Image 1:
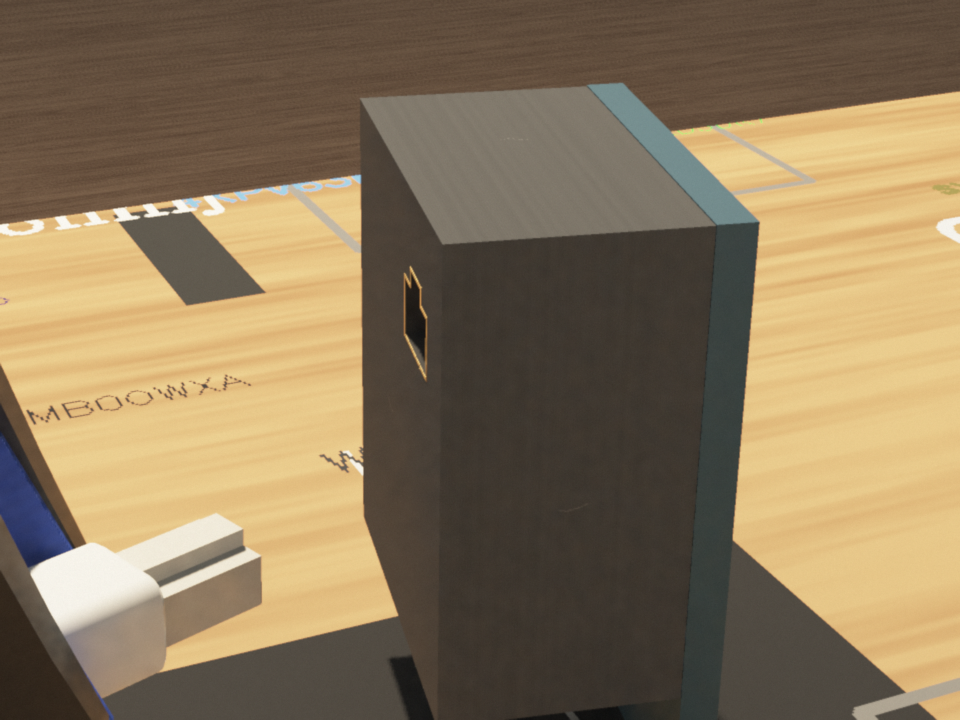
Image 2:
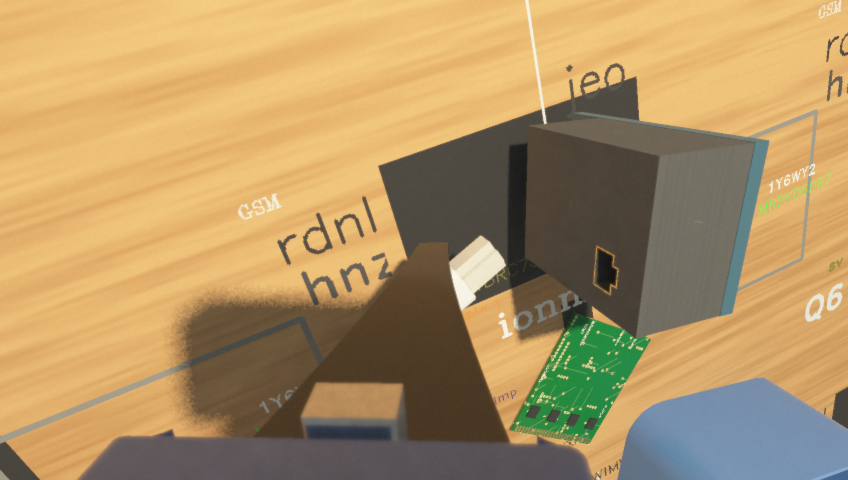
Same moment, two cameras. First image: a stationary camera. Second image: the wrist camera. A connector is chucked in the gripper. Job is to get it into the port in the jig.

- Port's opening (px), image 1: [415, 326]
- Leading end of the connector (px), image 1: [231, 560]
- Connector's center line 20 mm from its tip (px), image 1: [92, 620]
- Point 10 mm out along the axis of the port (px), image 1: [329, 333]
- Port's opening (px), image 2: [603, 270]
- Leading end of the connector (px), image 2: [493, 250]
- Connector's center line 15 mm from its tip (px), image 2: [460, 278]
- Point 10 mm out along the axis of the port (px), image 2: [574, 276]
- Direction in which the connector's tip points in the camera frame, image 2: [0.76, -0.64, 0.06]
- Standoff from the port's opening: 22.3 mm
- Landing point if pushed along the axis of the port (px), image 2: [550, 239]
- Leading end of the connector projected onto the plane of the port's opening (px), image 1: [415, 542]

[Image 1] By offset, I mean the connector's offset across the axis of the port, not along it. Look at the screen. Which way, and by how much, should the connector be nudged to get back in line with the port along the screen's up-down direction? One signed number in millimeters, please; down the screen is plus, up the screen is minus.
-25.4 mm

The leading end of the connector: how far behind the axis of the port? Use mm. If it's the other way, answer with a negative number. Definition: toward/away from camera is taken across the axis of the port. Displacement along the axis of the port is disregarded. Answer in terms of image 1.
13.0

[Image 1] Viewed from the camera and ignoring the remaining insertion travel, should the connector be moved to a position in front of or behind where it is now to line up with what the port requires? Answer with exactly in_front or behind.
in_front

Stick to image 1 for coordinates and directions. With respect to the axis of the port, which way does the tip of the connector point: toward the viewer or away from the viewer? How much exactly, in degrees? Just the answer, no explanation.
Away, 30.0 deg

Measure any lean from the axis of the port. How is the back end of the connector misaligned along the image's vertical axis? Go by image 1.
Tilted down

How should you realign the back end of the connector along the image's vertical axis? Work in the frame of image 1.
Tilt it up

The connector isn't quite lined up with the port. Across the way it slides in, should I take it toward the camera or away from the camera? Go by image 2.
toward

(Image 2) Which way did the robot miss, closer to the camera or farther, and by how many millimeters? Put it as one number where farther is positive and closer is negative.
+25.4 mm
